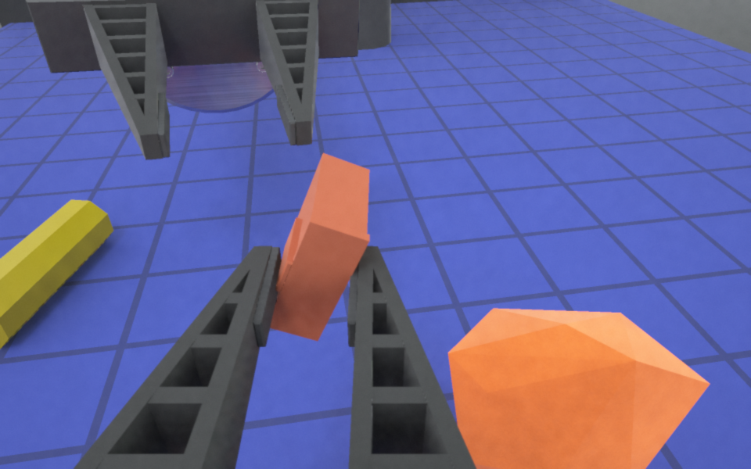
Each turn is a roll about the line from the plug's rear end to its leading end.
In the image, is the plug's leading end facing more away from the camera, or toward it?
Away
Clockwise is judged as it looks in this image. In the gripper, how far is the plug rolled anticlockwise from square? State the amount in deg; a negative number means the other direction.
-22.4
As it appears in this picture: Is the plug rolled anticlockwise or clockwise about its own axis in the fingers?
Clockwise
